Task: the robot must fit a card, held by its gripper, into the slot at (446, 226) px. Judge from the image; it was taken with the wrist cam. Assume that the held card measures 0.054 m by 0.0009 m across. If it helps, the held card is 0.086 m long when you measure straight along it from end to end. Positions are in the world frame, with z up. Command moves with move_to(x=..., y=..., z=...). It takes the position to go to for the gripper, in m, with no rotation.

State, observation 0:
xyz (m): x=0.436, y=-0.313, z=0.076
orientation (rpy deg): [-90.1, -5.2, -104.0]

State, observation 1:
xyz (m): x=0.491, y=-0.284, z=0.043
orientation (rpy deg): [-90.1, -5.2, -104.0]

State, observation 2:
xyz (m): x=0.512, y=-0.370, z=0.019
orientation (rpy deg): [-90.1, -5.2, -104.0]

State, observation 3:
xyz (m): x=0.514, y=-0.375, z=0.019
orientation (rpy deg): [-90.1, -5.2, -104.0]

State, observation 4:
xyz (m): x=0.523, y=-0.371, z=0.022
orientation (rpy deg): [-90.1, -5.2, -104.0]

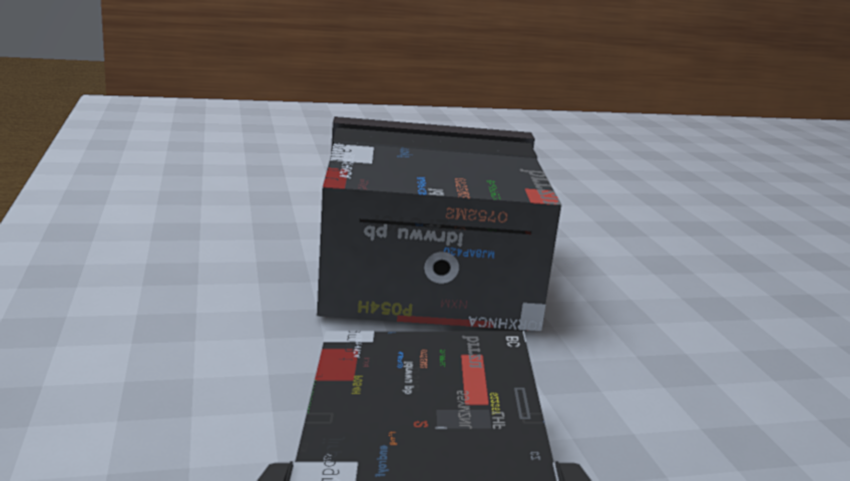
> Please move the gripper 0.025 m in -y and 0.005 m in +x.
move_to(x=0.528, y=-0.396, z=0.022)
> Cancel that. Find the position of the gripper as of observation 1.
x=0.491, y=-0.284, z=0.043
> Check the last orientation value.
[-90.1, -5.2, -104.0]
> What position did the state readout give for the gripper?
x=0.523, y=-0.371, z=0.022
